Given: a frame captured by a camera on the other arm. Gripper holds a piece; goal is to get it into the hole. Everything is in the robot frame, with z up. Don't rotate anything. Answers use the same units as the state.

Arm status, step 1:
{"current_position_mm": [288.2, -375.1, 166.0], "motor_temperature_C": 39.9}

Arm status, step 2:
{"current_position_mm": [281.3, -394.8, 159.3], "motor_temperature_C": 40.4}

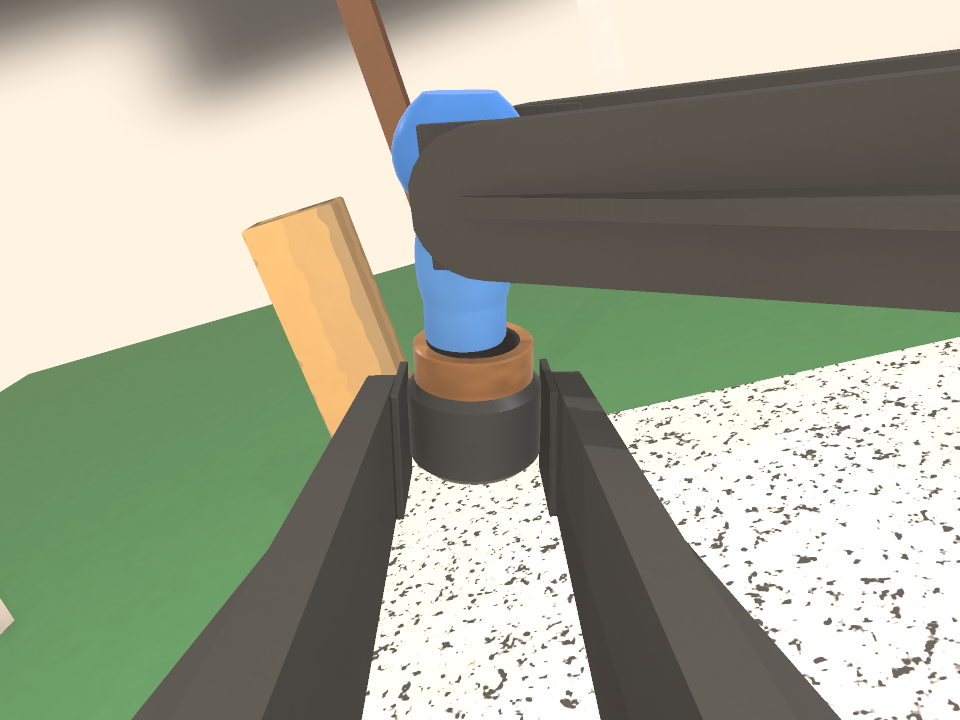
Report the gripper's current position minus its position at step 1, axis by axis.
[-6.9, -19.7, -6.7]
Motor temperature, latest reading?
40.4 C
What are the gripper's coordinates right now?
[281.3, -394.8, 159.3]
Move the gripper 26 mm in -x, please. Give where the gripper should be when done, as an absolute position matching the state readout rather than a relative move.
[255.3, -394.8, 159.3]
